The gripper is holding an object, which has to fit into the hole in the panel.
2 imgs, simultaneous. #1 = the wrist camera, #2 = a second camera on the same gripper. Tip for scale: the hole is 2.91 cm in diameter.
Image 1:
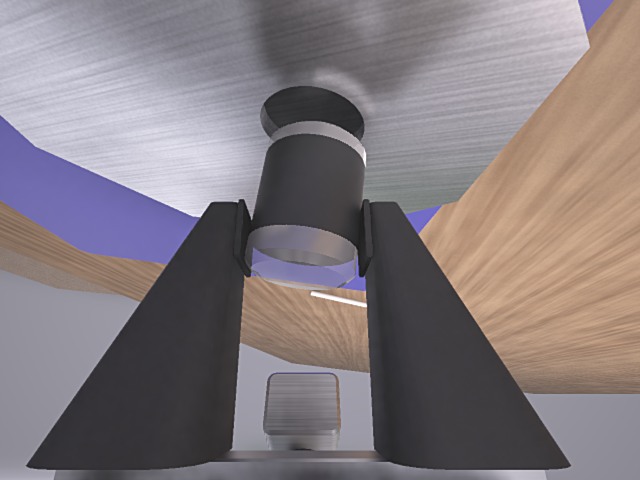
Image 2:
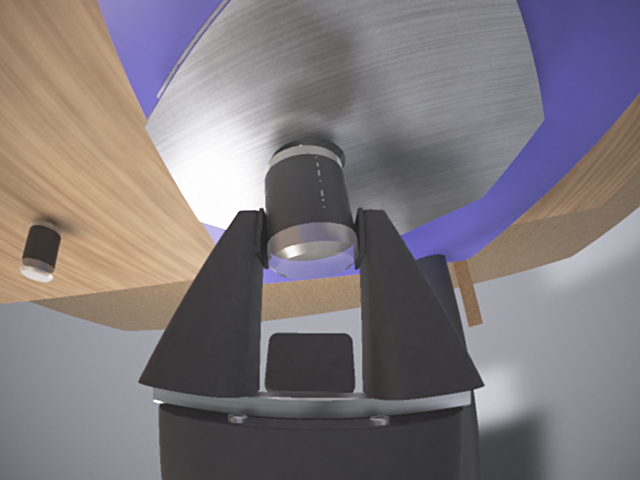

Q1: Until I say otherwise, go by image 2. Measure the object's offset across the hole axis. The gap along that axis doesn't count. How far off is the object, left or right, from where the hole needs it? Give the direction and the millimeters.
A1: 2 mm left
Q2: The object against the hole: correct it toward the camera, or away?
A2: away
